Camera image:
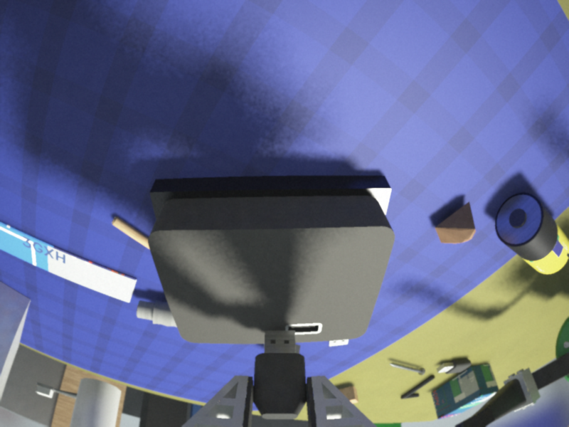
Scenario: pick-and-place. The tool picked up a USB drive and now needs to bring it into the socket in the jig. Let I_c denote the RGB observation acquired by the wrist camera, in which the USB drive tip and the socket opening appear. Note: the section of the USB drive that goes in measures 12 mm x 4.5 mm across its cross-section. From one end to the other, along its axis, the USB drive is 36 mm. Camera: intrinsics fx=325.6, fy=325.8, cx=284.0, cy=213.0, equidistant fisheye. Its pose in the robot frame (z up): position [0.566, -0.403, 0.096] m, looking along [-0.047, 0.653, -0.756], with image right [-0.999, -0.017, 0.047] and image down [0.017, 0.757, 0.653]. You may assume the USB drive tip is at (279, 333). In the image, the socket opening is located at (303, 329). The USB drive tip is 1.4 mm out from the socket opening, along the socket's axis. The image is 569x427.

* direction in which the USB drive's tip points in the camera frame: [-0.01, -0.57, 0.82]
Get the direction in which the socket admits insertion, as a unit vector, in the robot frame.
[0.00, 0.10, -0.99]
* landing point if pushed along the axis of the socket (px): (279, 330)
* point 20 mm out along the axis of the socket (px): (308, 371)
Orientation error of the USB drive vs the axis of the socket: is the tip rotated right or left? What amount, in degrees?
right, 2 degrees
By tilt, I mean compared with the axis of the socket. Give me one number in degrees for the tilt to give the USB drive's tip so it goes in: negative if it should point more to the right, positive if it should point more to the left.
+2°
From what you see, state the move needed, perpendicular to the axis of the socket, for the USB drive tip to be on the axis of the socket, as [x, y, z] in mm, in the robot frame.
[-9.7, -0.3, 0.0]
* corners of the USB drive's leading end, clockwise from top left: (264, 329), (295, 330), (294, 336), (265, 336)
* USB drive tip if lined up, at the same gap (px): (303, 331)
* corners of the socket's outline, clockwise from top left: (288, 326), (319, 324), (318, 331), (288, 333)
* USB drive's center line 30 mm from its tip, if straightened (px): (283, 401)
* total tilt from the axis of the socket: 2 degrees
